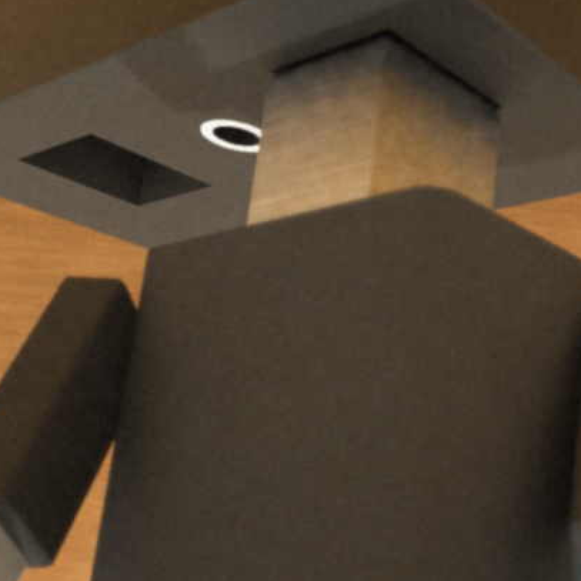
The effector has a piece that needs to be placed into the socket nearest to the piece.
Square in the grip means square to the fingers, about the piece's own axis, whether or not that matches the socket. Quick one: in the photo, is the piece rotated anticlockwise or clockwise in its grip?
It's rotated anticlockwise in its grip.
